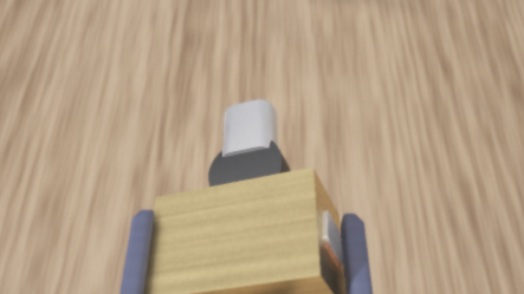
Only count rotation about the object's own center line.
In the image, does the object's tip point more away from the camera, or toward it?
Away
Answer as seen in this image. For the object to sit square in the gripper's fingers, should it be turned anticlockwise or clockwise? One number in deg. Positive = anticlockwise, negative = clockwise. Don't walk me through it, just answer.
-21.7
